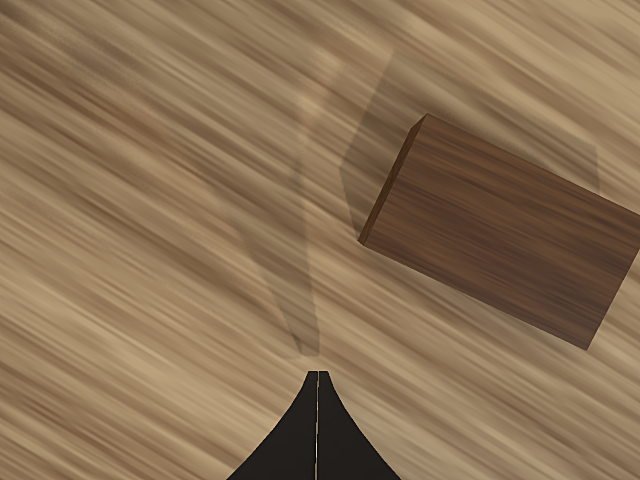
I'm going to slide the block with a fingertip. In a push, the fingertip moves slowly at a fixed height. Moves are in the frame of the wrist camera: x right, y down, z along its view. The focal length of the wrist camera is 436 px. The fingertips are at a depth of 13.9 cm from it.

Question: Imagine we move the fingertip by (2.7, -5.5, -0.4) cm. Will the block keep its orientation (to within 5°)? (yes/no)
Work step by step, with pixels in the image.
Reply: The push goes from (318, 379) to (404, 204).
In the image, it goes mostly up.
The center of mass is at (492, 232). Projected to the push's height, it's at (488, 231).
The push's line passes left of the center of mass.
Pushing up, left of the center of mass, turns it clockwise.
Answer: no
